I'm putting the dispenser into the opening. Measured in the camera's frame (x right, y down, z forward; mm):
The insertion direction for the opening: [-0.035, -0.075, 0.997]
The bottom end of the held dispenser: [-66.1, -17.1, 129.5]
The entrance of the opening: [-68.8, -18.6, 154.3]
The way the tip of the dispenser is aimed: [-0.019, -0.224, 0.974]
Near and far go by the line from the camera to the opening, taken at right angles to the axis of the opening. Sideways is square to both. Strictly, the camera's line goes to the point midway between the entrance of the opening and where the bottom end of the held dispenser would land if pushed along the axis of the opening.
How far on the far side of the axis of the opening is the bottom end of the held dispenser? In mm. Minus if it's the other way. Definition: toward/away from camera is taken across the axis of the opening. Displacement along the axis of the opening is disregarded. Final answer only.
-1.7
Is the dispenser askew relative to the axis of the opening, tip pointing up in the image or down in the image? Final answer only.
up
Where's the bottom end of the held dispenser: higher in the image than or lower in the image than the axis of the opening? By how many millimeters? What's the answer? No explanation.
higher, 0.6 mm
